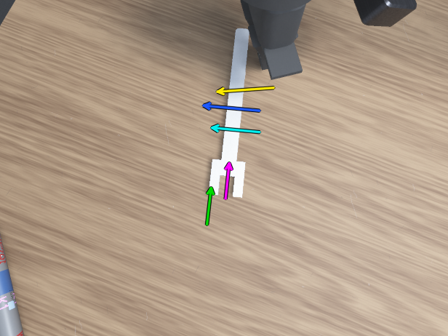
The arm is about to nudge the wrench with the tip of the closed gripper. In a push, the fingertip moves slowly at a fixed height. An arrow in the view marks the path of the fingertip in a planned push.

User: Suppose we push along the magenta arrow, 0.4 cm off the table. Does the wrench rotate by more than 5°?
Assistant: No.
